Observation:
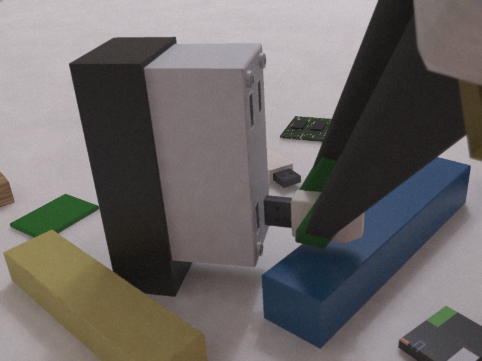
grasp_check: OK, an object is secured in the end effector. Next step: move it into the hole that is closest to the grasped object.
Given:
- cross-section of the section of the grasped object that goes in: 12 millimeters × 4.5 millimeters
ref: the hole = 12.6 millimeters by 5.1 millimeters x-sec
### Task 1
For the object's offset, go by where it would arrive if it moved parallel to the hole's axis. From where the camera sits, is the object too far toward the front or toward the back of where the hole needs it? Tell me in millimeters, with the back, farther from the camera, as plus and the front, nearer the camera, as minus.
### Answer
+4 mm

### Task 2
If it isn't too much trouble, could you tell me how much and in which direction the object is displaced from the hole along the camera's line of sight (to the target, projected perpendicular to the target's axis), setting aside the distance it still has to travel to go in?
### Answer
4 mm away from the camera

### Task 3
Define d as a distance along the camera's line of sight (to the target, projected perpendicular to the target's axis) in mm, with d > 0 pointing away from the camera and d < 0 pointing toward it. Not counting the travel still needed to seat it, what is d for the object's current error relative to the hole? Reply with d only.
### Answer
4

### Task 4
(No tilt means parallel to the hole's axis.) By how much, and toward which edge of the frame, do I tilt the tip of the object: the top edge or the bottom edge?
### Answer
3° toward the bottom edge

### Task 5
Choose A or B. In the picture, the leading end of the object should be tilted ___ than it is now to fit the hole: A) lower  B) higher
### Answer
A

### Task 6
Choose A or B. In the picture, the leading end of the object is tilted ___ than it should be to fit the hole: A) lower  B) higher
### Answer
B

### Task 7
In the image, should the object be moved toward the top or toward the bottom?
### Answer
Bottom

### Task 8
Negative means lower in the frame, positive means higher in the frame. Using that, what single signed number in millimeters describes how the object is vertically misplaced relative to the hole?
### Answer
+3 mm

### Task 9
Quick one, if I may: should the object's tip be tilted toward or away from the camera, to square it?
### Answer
Toward
